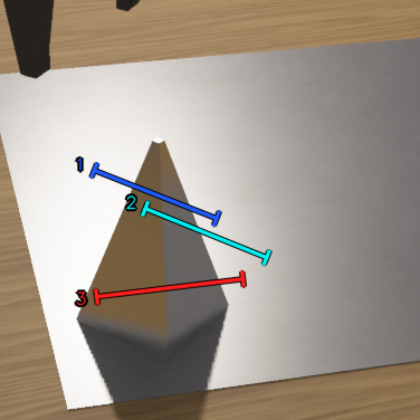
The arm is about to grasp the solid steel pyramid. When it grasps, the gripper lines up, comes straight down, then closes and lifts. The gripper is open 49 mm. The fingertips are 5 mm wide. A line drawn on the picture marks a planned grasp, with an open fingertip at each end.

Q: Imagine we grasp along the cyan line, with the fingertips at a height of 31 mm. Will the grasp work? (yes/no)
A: no
